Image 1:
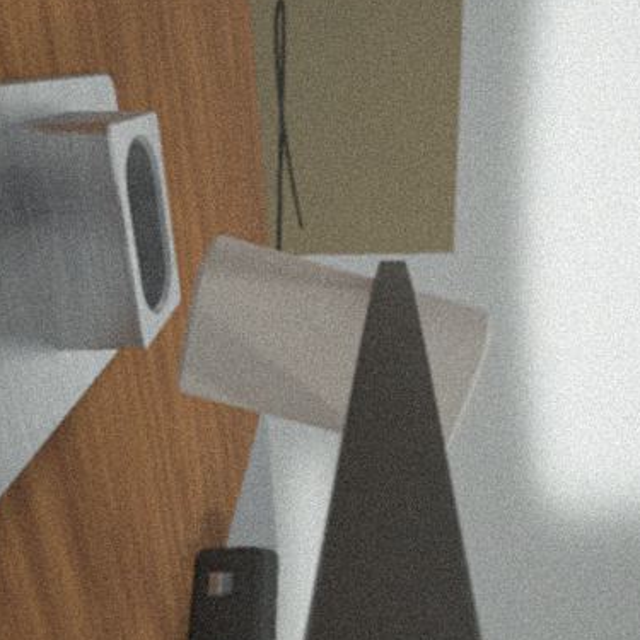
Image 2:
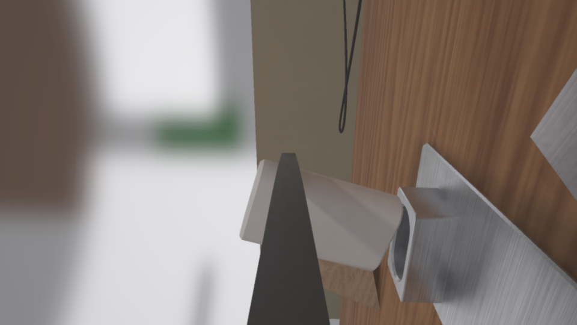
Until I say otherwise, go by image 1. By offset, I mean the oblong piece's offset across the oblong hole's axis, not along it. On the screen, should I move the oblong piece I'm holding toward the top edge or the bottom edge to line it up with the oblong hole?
top
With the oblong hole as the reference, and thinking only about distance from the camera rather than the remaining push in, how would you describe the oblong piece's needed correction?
Further from the camera
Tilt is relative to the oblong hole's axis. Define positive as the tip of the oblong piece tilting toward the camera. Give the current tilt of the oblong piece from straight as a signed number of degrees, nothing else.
3
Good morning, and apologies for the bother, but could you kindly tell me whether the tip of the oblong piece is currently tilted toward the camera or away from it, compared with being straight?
Toward
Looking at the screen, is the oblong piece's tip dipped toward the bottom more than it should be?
No
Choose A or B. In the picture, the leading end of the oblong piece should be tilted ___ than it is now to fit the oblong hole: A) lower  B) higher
A
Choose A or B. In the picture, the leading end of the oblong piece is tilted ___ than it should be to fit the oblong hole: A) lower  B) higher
B
